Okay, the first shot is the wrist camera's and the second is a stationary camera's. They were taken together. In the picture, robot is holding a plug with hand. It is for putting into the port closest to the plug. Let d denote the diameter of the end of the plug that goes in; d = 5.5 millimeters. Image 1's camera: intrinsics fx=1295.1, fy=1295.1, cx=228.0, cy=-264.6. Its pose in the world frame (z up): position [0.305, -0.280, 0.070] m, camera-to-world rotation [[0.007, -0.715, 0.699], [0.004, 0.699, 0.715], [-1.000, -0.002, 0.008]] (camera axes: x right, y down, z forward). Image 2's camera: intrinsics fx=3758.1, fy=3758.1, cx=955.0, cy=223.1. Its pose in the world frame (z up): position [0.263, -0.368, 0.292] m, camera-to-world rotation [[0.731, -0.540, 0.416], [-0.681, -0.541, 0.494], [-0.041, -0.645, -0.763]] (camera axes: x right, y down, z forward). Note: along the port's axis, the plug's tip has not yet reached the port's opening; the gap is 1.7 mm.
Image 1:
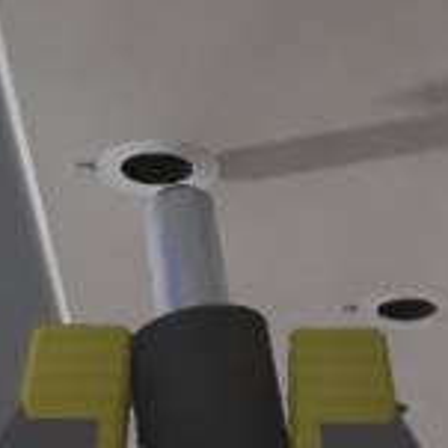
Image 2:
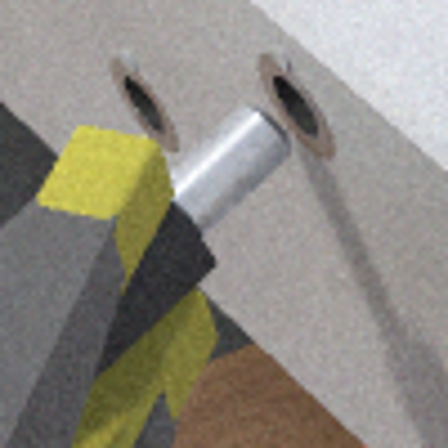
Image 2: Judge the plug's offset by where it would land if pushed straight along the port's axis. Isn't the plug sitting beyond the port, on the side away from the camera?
Yes

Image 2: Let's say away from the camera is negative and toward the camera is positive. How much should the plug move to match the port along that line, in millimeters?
+2.1 mm

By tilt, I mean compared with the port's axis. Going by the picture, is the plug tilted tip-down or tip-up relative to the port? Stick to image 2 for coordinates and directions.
tip-up

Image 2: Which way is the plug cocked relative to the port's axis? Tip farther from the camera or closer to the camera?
Closer

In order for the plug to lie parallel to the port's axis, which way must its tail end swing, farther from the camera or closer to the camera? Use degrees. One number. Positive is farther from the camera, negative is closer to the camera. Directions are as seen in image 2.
-5
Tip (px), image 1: x=177, y=197
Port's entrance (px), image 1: x=156, y=168
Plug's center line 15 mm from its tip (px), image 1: x=206, y=395
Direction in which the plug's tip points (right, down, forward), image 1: [-0.16, -0.65, 0.74]
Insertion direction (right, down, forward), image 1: [0.01, -0.72, 0.70]
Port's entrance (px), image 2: x=296, y=106
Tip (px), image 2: x=272, y=123
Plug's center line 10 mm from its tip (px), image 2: x=179, y=210
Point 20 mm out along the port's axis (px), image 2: x=83, y=246
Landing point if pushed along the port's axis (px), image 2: x=290, y=111
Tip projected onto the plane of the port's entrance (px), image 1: x=178, y=176

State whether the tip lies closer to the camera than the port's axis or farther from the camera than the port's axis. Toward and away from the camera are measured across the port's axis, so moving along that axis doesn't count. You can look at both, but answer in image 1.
Farther
